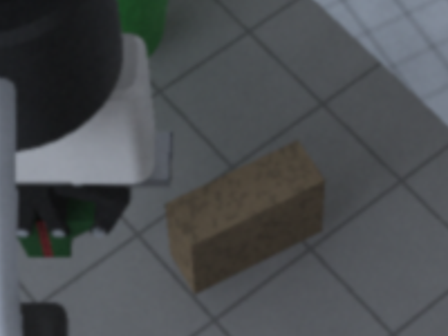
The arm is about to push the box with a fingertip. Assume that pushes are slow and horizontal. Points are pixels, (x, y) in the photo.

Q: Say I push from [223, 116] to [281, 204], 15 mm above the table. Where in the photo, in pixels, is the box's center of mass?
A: [245, 217]

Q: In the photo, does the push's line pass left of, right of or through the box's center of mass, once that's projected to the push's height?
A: Right of it

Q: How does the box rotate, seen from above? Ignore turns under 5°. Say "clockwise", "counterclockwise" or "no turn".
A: clockwise
